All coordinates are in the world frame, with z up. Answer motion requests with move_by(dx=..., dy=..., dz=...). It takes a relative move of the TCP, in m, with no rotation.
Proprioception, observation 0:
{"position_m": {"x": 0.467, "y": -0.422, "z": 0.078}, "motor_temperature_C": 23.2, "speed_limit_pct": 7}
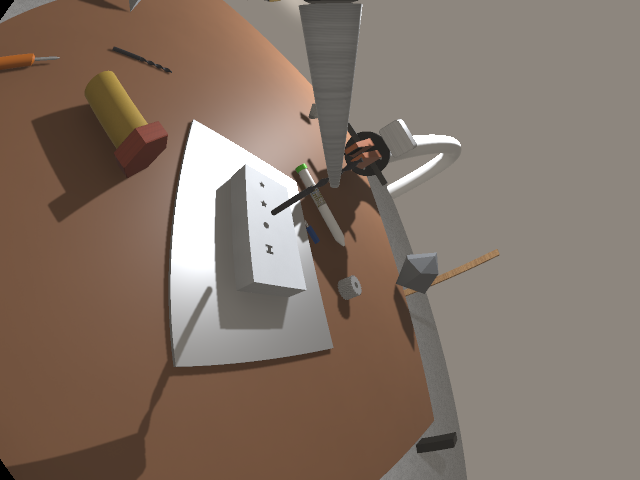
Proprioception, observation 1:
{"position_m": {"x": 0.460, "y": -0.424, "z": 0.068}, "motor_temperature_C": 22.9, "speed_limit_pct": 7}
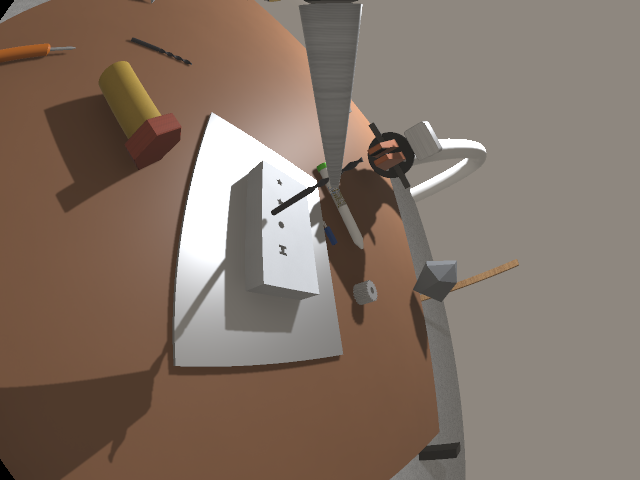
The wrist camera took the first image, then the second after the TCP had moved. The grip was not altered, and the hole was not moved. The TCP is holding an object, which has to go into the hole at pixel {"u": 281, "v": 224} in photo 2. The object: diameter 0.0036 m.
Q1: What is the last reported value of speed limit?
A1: 7%
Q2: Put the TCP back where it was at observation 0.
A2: move_by(dx=0.007, dy=0.002, dz=0.010)
